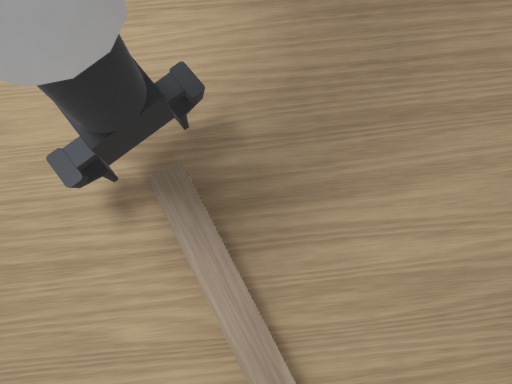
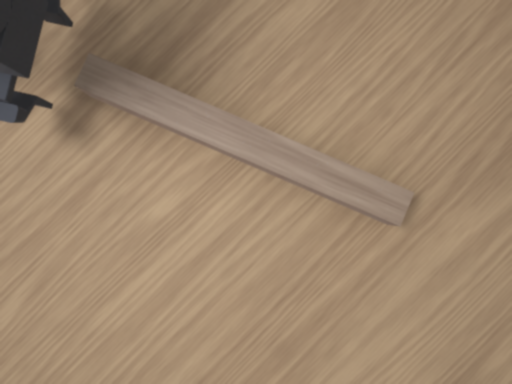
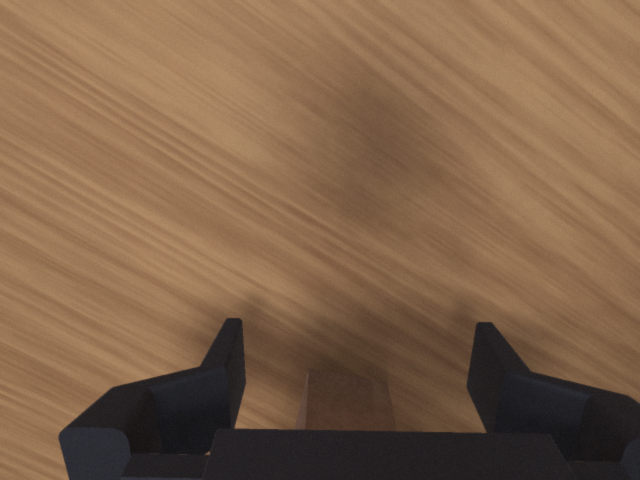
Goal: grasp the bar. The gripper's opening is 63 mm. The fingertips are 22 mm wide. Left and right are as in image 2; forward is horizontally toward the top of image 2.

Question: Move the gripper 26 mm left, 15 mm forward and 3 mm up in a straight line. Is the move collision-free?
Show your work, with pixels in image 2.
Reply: Path of the gripper's tip: (49, 62) to (14, 42)
Height above the table: 27 mm to 30 mm
Nothing is in the way.
Answer: Yes.
